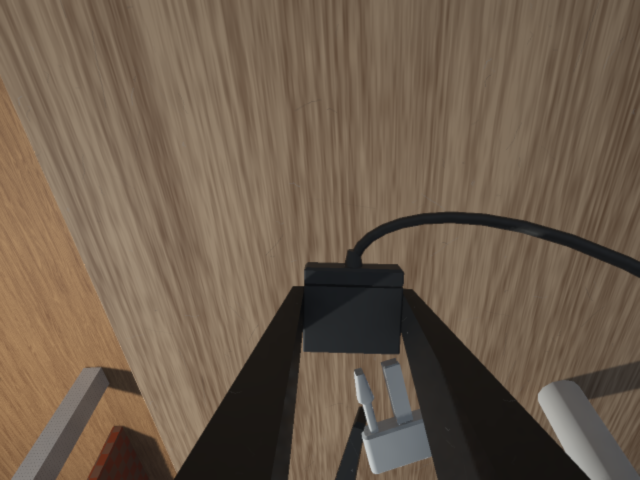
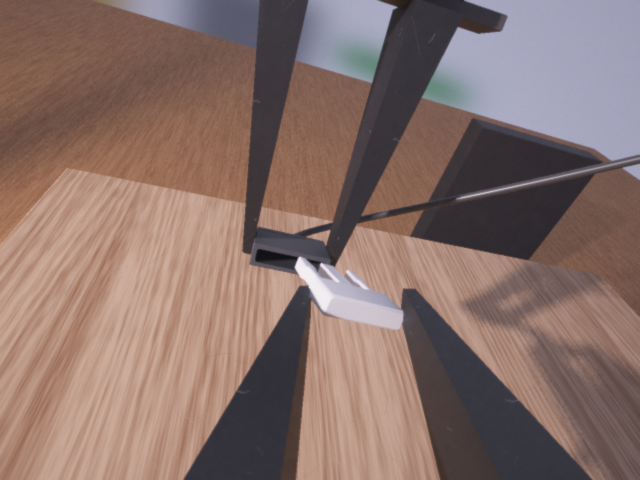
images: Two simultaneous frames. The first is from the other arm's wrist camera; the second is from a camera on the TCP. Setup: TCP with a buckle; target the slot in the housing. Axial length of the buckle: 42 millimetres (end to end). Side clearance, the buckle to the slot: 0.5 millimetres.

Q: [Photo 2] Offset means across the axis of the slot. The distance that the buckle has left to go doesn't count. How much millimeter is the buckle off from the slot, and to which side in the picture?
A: 14.7 mm to the right
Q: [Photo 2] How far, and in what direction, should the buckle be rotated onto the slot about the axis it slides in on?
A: 8 degrees counterclockwise
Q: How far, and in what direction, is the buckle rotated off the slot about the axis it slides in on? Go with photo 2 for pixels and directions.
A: 8 degrees clockwise
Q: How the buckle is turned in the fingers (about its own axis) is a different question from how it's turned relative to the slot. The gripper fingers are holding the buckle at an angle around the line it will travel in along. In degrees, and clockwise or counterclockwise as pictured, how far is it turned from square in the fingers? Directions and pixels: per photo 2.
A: 23 degrees, clockwise
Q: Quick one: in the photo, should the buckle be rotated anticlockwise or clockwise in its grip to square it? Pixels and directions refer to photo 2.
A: It should be rotated anticlockwise in its grip.
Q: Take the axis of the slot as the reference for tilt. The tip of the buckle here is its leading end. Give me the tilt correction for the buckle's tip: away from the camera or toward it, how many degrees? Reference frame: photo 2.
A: Away from the camera, 7°
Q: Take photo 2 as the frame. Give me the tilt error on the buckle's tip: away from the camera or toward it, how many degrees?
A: Toward the camera, 7°
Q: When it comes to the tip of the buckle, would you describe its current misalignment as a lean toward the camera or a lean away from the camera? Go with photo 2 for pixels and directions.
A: Toward
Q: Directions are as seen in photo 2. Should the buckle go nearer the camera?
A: Yes
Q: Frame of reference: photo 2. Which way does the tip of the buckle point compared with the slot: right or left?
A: Left
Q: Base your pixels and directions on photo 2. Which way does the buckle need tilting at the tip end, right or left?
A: Right
